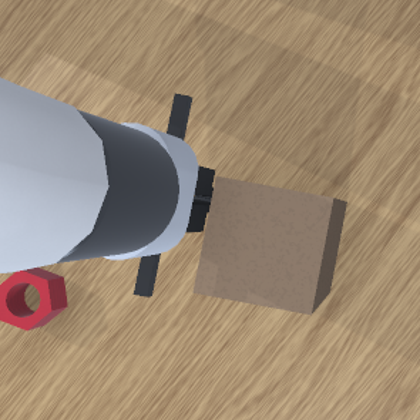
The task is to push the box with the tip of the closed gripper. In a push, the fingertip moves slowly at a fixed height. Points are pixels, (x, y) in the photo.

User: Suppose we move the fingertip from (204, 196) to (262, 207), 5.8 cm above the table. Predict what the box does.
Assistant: It slides, and turns clockwise by about 15° (seen from above).
